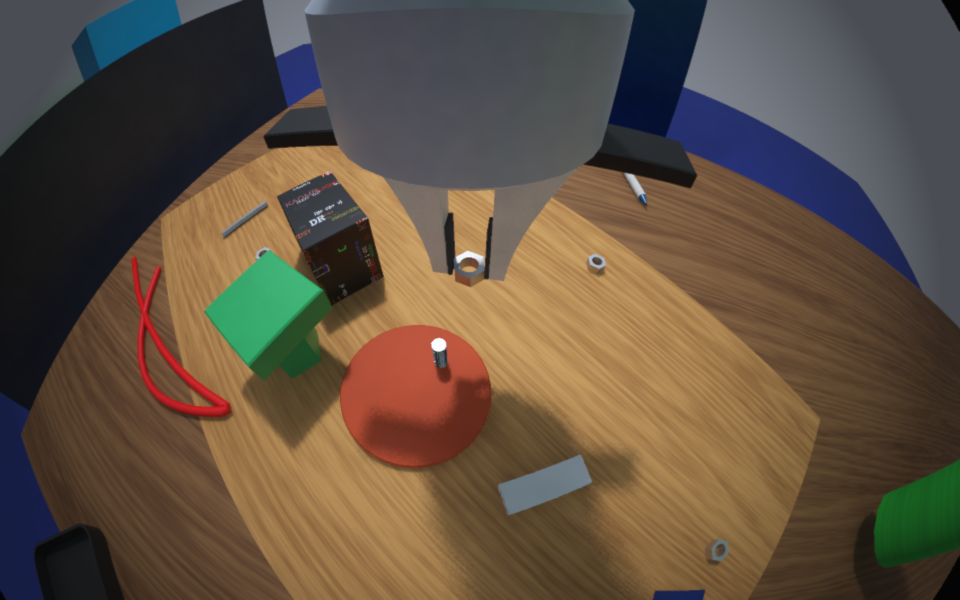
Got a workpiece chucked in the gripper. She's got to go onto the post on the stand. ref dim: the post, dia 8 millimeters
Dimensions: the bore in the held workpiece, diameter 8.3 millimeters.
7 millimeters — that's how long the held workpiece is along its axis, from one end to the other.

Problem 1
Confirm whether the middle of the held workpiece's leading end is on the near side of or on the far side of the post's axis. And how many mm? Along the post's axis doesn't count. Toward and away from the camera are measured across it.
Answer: Far side, 11.1 mm
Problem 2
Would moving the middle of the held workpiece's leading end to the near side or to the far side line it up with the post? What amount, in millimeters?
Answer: Near side, 11.1 mm
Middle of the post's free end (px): (438, 344)
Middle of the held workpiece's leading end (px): (469, 273)
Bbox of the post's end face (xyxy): [431, 338, 446, 351]
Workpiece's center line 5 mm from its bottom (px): (469, 267)
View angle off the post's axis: 28.1 degrees
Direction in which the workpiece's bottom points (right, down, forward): [0.00, 0.55, 0.84]
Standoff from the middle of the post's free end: 43.5 mm
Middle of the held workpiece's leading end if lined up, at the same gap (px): (432, 295)
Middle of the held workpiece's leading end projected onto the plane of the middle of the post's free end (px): (468, 325)
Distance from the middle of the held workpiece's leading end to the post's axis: 19.5 mm
